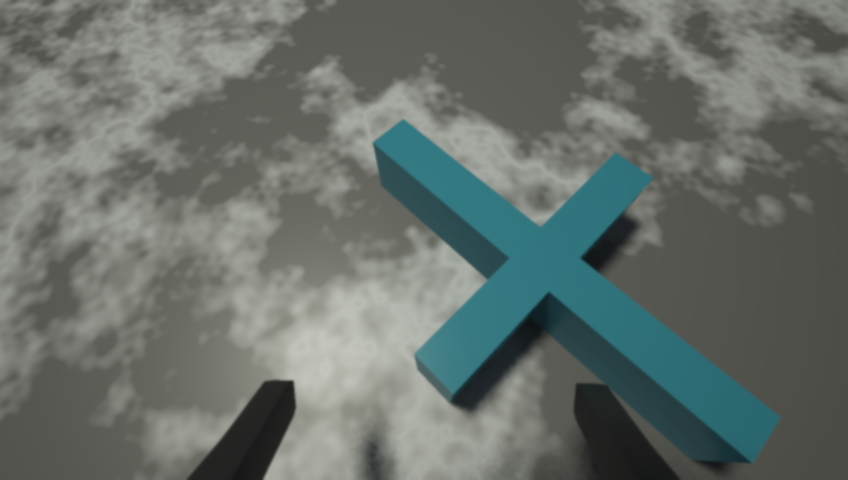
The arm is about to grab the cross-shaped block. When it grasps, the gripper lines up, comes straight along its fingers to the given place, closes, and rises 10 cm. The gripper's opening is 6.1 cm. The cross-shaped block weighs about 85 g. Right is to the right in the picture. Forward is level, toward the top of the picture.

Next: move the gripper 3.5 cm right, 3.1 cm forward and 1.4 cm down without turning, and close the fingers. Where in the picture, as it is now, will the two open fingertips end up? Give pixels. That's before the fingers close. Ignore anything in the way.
(448, 281) and (668, 282)

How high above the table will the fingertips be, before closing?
3.6 cm

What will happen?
The fingers miss it, and close on air.
